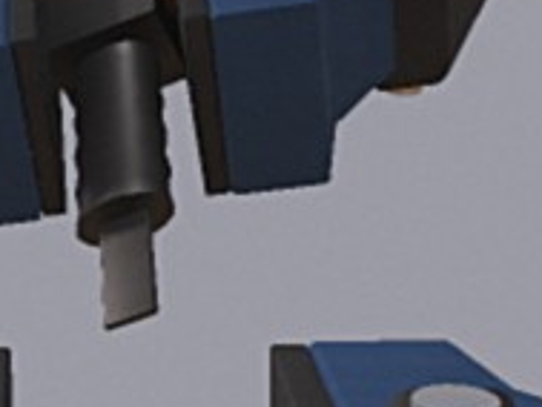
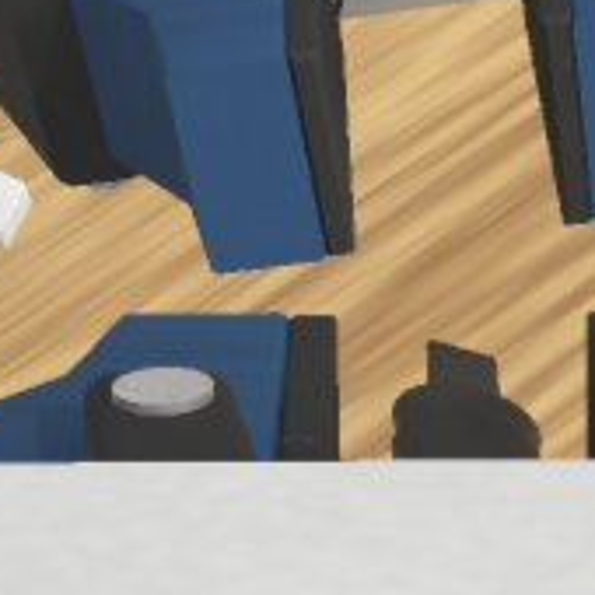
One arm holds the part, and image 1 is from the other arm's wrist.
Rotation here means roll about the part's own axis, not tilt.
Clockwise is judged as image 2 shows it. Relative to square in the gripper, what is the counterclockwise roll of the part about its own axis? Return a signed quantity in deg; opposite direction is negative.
-17
